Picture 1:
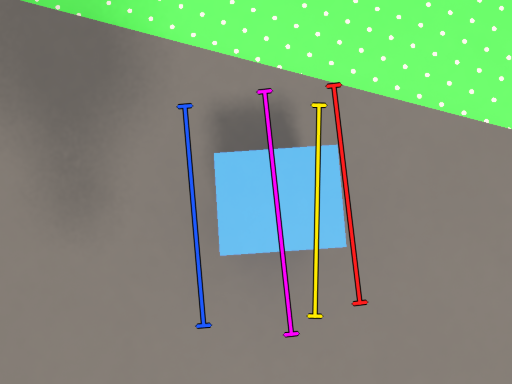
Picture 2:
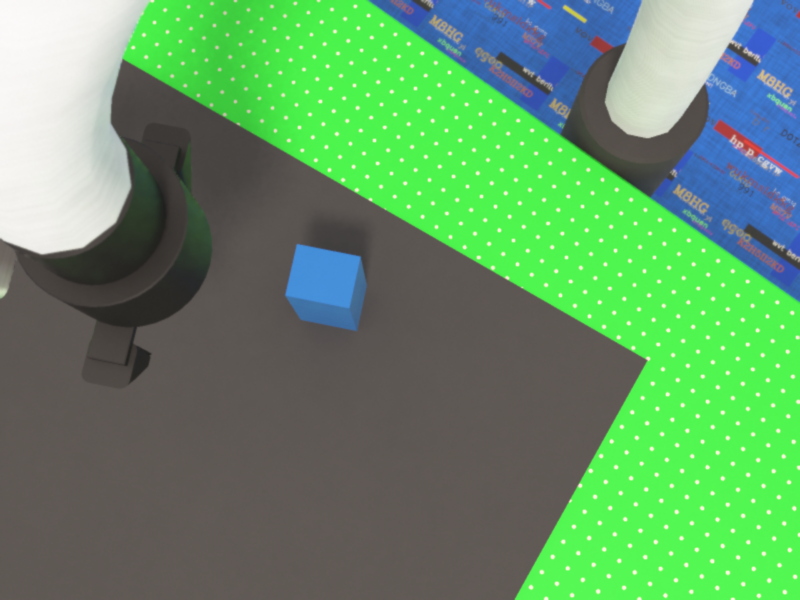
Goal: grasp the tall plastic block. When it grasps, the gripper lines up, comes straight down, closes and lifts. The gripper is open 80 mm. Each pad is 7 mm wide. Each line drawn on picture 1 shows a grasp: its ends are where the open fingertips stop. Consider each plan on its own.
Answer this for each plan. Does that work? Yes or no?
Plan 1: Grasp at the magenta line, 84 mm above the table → Yes
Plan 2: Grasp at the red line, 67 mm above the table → No
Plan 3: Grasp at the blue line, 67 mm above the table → No
